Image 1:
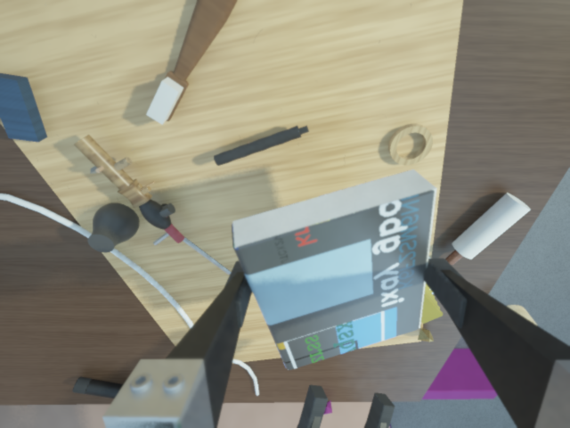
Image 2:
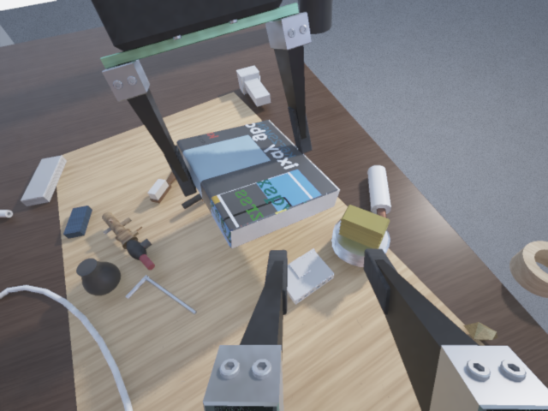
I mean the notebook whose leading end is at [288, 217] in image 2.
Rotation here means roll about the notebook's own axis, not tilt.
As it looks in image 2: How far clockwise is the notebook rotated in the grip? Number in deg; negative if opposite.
13
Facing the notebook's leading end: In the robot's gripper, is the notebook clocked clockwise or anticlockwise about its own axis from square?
clockwise
